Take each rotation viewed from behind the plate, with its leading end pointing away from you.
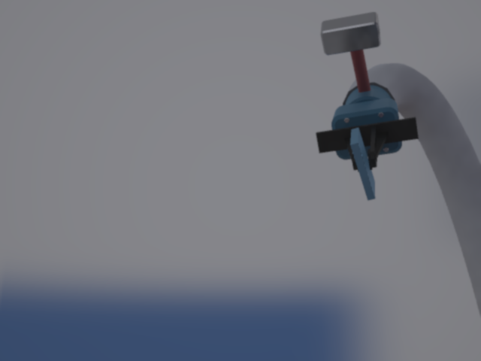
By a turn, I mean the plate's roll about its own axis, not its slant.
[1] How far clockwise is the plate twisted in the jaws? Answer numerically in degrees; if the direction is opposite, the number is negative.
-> 7
